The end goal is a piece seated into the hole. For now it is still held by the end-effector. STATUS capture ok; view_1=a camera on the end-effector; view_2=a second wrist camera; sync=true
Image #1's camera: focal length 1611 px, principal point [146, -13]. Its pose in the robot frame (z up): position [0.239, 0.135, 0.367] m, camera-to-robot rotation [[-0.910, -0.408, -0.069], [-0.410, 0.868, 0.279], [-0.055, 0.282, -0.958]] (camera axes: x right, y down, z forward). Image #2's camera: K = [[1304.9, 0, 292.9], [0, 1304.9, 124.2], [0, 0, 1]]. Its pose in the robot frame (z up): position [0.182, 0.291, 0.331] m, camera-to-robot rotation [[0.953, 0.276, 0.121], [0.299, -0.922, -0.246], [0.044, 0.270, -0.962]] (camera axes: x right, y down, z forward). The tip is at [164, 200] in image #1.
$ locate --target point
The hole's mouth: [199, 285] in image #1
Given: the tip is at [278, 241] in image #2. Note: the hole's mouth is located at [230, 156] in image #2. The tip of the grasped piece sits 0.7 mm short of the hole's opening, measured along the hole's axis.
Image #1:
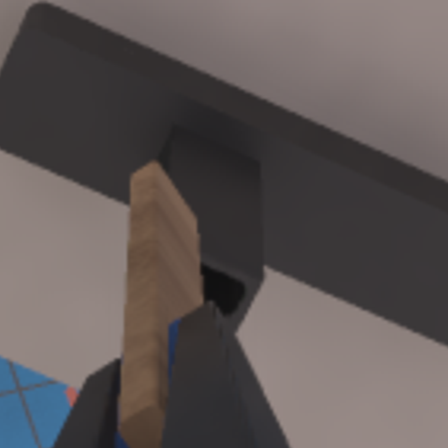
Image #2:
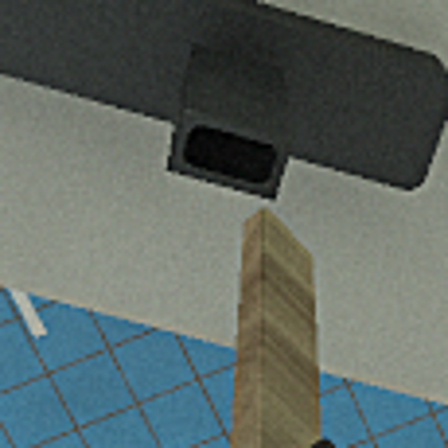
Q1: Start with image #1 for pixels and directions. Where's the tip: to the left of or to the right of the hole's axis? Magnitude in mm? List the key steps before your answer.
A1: Tip at [164, 200], hole at [199, 285]
Gap along the axis ≈ 0.7 mm
Pushed straight in, it lands at [164, 198]
Its miss has a component of 42.0 px to the left
Scale that way ≈ 6.79 px/mm
Offset = 42.0 / 6.79 = 6.2 mm
So: 6.2 mm left

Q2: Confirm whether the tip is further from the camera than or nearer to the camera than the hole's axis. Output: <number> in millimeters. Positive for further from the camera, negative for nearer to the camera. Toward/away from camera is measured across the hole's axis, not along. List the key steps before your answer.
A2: Image #1: tip at [164, 200], hole at [199, 285]
Image #2: tip at [278, 241], hole at [230, 156]
Let g be the gap along the axis, d the offset away from image #1's camera, and s the offset to the right in image #1
s ≈ -6.2 mm
In image #1 it looks -11.8 mm out along the axis: 0.45 g + 0.89 d + 0.03 s = -11.8
In image #2 it looks 12.6 mm out along the axis: 0.29 g - 0.95 d + 0.07 s = 12.6
Solving: g = 0.8 mm, d = -13.5 mm
So: -13.5

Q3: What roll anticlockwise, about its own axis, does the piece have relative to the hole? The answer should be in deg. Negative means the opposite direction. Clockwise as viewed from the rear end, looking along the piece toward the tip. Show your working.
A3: Across its tip, its midline runs from [150, 208] to [177, 191]
Matched to the hole, that would run from [157, 214] to [170, 185]
So it's rolled about 32° clockwise
So: -32

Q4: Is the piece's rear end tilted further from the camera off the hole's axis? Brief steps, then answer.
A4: Tip at [164, 200]
50 mm back along its center line: [166, 336]
If it were straight, that would be at [145, 377]
The difference has a component of 41.3 px nearer to the camera
At about 7.78 px/mm, that's 41.3 / 7.78 = 5.3 mm
Its rear end leans asin(5.3 / 50) = 6° that way, so its tip points further from the camera
So: no

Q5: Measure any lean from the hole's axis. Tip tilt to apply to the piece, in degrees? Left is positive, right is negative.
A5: -2°
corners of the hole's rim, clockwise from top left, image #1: [168, 250], [249, 285], [230, 320], [150, 285]
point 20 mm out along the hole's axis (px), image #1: [196, 353]
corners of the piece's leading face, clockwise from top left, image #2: [240, 224], [265, 205], [315, 258], [291, 276]
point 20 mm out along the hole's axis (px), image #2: [230, 201]
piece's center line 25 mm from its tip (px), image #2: [278, 329]
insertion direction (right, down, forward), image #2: [-0.04, -0.27, 0.96]
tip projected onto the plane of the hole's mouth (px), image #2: [278, 239]
